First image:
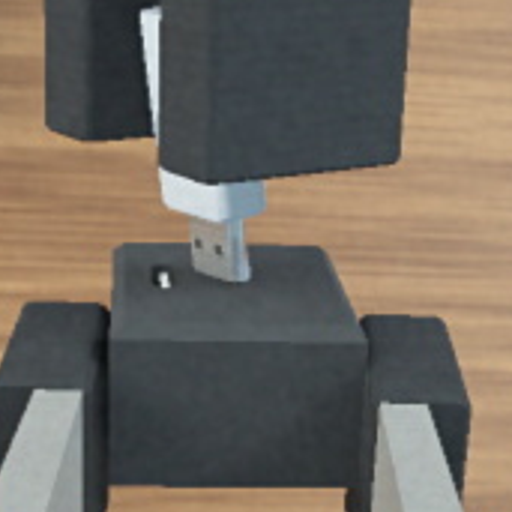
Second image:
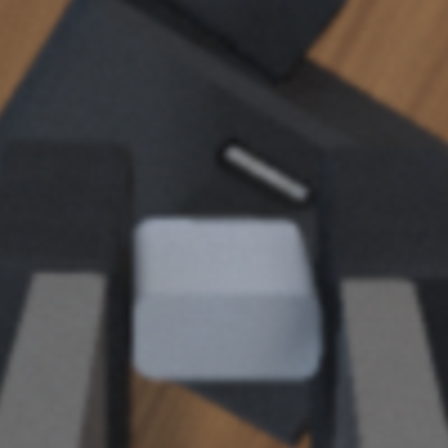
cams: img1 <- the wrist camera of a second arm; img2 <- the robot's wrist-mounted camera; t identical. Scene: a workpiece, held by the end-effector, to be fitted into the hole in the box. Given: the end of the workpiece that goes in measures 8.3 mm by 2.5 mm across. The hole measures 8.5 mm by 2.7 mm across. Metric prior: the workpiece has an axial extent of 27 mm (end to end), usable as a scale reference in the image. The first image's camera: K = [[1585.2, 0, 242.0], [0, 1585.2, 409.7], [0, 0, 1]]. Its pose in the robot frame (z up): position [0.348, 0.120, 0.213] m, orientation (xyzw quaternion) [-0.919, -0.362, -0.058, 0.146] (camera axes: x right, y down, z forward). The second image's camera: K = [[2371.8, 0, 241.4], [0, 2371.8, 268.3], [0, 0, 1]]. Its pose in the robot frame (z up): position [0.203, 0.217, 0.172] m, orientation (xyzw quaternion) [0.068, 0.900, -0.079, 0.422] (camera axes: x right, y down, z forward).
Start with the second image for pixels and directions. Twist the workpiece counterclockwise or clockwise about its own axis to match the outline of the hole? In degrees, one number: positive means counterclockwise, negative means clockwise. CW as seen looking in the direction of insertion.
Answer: -31
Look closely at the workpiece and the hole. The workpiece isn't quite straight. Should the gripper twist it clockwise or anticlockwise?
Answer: clockwise
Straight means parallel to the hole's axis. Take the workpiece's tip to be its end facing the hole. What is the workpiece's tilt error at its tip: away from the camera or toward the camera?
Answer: The tip is off by 8° away from the camera.
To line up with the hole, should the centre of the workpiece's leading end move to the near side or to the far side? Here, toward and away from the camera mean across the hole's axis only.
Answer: near side
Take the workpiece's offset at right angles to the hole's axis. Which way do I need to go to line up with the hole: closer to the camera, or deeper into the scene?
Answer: Closer to the camera.
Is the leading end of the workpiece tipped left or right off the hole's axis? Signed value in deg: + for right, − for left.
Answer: -3
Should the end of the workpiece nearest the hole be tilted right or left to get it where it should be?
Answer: right
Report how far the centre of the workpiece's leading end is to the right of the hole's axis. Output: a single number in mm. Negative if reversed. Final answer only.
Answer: -3.9
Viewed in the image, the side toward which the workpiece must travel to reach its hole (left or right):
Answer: Right
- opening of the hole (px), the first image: [164, 275]
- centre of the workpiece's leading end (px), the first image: [222, 274]
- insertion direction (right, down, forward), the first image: [-0.03, 0.94, 0.35]
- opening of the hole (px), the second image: [266, 176]
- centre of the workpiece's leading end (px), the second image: [213, 233]
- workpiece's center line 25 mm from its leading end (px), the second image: [226, 329]
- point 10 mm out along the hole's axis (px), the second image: [267, 227]
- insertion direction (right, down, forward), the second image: [0.00, -0.39, 0.92]
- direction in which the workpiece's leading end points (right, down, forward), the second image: [-0.05, -0.26, 0.96]
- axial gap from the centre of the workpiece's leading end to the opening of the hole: 0.4 mm
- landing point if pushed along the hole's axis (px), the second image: [213, 231]
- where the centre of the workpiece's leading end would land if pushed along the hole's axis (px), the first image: [221, 278]
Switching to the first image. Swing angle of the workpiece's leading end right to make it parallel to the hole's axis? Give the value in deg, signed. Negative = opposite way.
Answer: -8
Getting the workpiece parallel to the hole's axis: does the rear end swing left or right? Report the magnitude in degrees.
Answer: right, 8 degrees
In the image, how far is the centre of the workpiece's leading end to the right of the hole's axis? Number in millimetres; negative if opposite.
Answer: 5.8
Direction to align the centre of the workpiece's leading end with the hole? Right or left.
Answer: left
